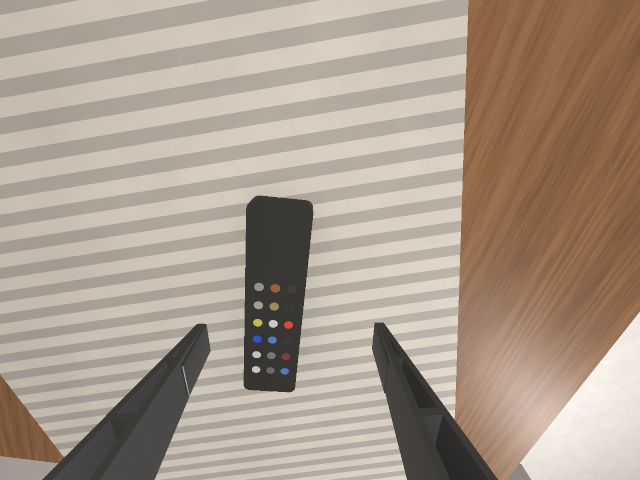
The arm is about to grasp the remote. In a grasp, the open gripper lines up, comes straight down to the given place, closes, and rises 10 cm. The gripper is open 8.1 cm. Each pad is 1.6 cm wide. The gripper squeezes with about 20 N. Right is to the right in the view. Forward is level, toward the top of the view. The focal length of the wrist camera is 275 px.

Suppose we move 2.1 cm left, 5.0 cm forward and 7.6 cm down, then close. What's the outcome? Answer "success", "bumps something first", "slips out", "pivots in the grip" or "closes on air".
success

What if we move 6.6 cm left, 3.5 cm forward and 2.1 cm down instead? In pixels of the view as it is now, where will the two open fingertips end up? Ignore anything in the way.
[83, 256] and [243, 256]

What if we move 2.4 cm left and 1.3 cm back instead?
[164, 358] and [324, 356]
